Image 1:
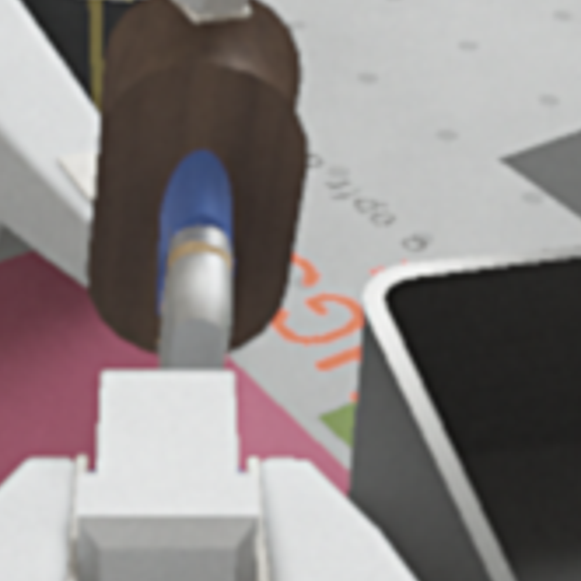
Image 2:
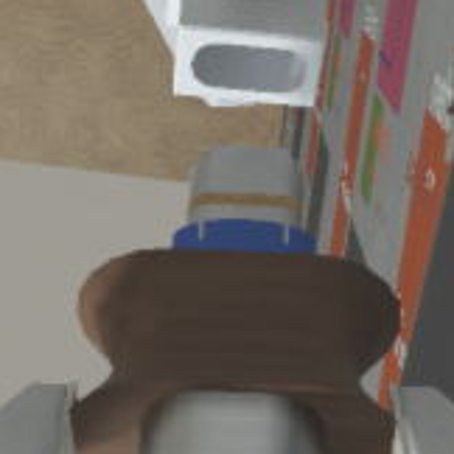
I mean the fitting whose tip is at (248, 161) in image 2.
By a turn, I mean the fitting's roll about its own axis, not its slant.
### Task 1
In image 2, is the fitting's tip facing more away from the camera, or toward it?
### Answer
Away

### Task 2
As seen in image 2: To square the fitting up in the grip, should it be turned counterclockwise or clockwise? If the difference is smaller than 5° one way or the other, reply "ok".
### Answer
ok

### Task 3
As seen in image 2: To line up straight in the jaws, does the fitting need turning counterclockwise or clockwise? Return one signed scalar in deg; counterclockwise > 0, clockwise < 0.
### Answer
0
